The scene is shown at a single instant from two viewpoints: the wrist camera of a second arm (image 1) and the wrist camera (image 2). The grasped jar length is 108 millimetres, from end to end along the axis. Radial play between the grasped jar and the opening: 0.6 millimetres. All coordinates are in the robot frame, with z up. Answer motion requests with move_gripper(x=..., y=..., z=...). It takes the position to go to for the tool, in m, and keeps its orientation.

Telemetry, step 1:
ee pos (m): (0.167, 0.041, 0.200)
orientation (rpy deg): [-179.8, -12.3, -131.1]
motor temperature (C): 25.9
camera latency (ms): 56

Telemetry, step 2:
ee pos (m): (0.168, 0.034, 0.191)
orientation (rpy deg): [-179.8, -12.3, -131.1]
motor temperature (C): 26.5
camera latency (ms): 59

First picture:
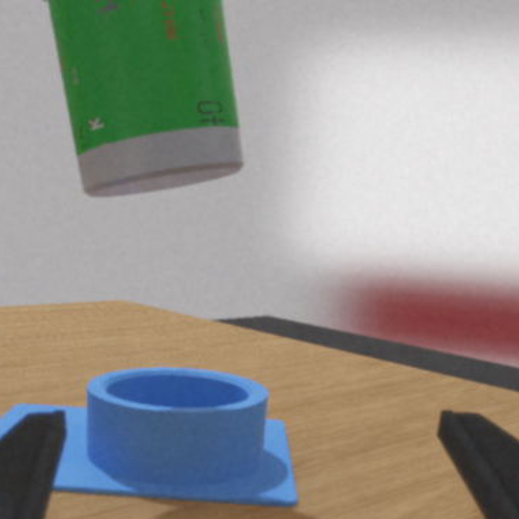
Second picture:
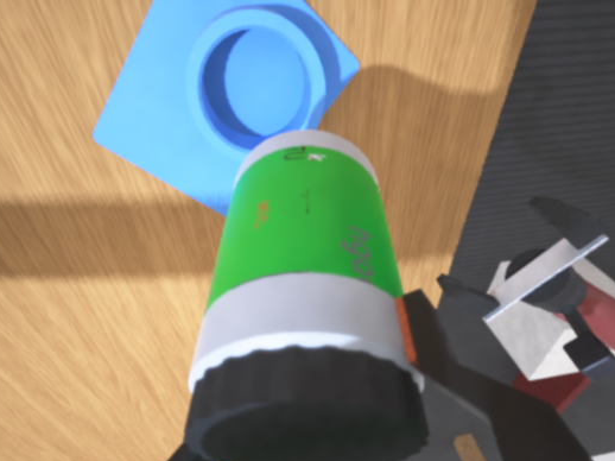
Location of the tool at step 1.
(0.167, 0.041, 0.200)
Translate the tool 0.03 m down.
move_gripper(x=0.168, y=0.034, z=0.161)
